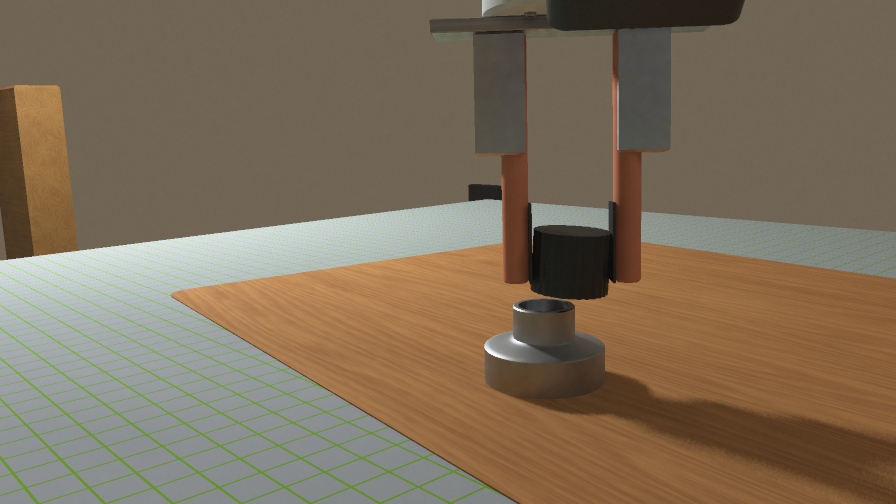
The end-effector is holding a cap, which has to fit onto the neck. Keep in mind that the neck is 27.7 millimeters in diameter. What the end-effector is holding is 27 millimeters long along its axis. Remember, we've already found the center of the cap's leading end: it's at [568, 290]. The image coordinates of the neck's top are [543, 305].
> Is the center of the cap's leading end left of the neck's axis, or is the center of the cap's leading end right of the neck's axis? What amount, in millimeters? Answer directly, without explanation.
Right, 11 mm

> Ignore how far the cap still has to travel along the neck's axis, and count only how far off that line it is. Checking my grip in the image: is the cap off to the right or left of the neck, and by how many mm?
Right, 11 mm

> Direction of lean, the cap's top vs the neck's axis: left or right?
Right
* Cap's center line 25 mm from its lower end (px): [572, 235]
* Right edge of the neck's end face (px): [573, 305]
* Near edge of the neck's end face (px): [543, 312]
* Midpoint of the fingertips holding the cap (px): [571, 281]
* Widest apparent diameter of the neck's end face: 60 px
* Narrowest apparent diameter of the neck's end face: 14 px
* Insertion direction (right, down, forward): [0.03, 0.99, 0.17]
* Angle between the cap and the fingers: 5.6°
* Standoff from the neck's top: 6 mm
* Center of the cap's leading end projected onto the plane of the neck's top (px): [568, 304]
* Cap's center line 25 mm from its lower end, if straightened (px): [568, 235]
